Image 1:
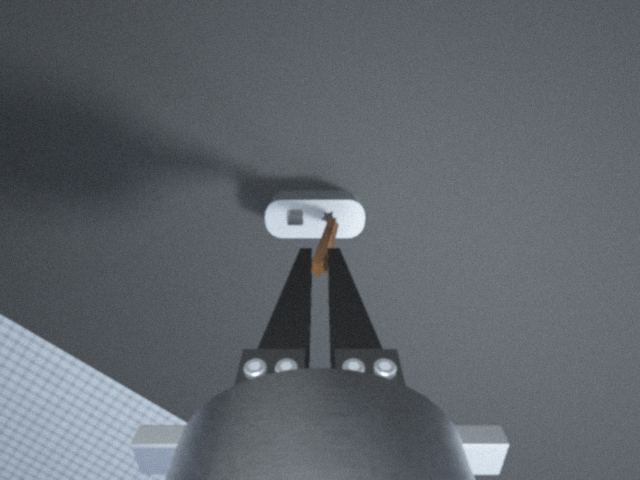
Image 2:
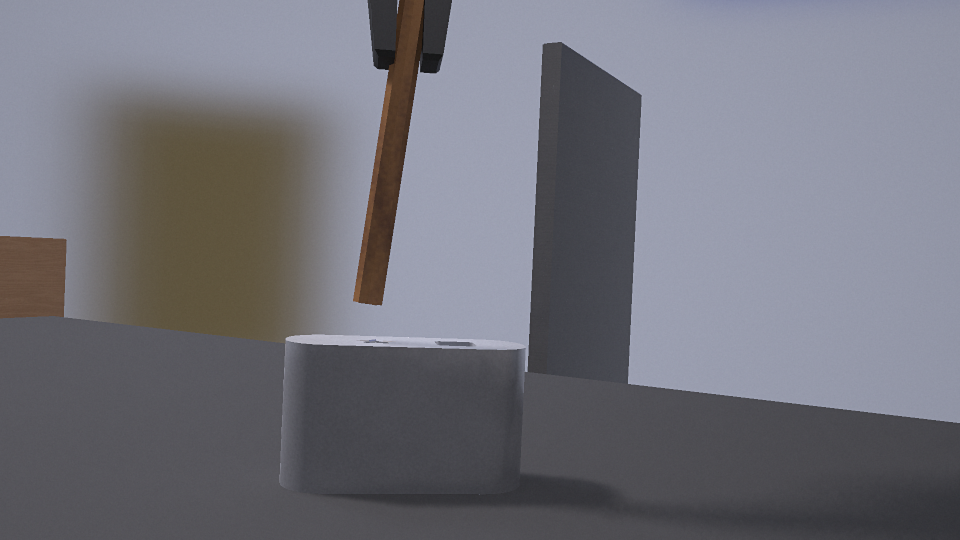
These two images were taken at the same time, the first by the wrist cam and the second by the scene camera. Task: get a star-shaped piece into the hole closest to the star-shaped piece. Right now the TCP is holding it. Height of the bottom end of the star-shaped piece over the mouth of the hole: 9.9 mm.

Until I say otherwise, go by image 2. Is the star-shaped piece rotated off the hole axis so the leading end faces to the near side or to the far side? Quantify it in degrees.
0 deg

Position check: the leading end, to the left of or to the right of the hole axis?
Left

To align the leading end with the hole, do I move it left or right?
Right

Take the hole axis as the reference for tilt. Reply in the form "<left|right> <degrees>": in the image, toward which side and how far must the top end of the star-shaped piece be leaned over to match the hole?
left 6

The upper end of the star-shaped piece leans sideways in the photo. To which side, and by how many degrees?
Right, 6°
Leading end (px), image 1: (332, 222)
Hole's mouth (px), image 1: (328, 217)
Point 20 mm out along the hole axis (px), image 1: (328, 225)
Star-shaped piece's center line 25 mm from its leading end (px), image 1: (329, 233)
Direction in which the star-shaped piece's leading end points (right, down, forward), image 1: [0.11, -0.28, 0.95]
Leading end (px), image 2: (367, 303)
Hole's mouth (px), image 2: (376, 341)
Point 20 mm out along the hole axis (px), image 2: (379, 266)
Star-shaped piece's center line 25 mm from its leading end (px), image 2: (381, 210)
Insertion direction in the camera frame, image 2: [-0.05, 1.00, 0.01]
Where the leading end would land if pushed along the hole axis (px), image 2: (365, 340)
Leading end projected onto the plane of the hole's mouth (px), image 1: (332, 218)
